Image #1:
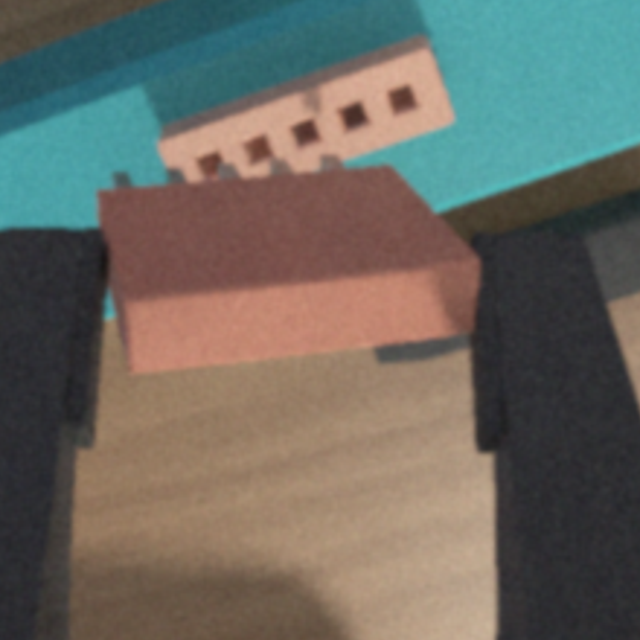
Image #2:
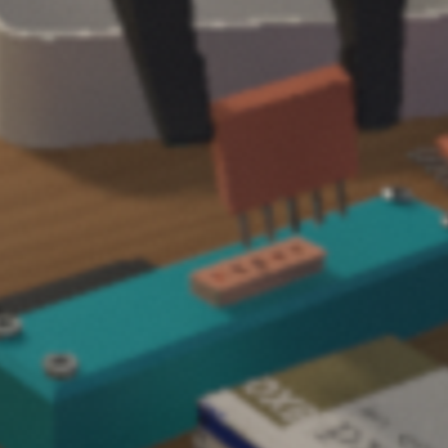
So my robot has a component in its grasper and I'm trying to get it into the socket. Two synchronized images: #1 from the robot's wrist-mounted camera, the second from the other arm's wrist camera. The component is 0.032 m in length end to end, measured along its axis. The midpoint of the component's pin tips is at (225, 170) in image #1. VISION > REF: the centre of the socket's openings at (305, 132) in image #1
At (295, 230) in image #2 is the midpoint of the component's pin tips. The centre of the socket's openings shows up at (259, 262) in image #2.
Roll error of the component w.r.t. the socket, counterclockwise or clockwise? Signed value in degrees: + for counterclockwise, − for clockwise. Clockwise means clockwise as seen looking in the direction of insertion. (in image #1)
-22
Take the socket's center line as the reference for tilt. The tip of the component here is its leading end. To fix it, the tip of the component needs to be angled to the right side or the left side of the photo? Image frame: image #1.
It needs to be angled to the right side.
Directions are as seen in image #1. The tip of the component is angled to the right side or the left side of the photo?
It is angled to the left side.
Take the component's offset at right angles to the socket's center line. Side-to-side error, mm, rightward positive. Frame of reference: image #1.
-7.6 mm
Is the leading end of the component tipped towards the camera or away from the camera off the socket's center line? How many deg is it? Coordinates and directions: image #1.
away, 8°
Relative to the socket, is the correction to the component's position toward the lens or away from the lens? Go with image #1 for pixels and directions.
Toward the lens
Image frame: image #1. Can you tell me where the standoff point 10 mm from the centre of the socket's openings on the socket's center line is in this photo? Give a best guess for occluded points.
(305, 180)
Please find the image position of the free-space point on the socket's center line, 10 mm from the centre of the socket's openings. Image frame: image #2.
(263, 215)
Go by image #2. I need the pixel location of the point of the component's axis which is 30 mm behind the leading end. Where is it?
(279, 100)
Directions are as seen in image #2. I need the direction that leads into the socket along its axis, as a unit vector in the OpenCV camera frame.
[-0.03, 0.87, 0.49]
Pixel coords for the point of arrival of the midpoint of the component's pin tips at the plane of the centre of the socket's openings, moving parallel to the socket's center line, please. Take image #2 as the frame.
(293, 255)
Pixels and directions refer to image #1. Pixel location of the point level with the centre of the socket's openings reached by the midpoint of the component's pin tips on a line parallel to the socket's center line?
(228, 145)
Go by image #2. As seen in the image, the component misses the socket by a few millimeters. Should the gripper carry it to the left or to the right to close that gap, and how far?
To the left, 6.4 mm
